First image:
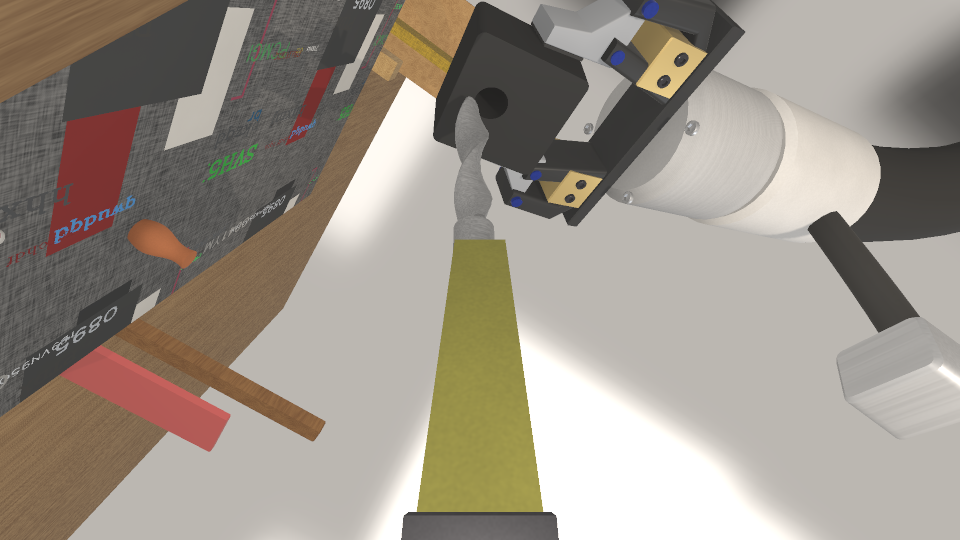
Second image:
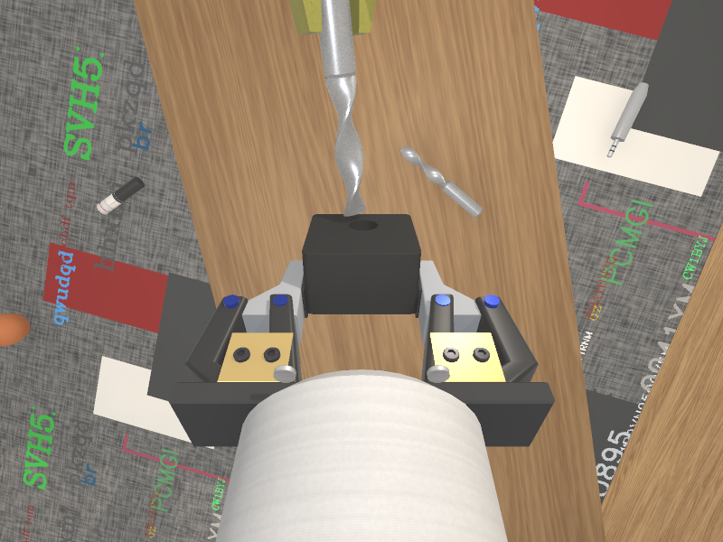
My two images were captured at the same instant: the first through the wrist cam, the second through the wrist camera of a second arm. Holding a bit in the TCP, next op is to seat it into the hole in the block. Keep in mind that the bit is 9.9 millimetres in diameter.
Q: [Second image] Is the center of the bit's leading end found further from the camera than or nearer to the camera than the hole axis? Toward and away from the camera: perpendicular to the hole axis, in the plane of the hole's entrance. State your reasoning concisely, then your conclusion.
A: The second image: leading end at (355, 212), hole at (363, 225)
The first image: leading end at (471, 110), hole at (491, 103)
Let g be the gap along the axis, d the offset away from the second image's camera, and s the offset to the right in the second image
s ≈ -2.9 mm
In the second image it looks 4.7 mm out along the axis: 0.93 g + 0.36 d = 4.7
In the first image it looks -5.9 mm across the axis (right is positive): -0.87 d + 0.5 s = -5.9
Solving: g = 3.1 mm, d = 5.1 mm
=> further
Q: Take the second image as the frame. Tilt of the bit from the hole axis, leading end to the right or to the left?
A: right
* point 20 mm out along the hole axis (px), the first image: (493, 141)
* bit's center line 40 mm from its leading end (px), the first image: (473, 211)
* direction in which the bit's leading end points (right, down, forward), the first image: [-0.02, -0.82, 0.57]
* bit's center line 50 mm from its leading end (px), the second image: (338, 57)
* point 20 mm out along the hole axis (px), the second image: (363, 168)
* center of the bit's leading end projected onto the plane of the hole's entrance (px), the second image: (355, 220)
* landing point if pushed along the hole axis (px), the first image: (471, 105)
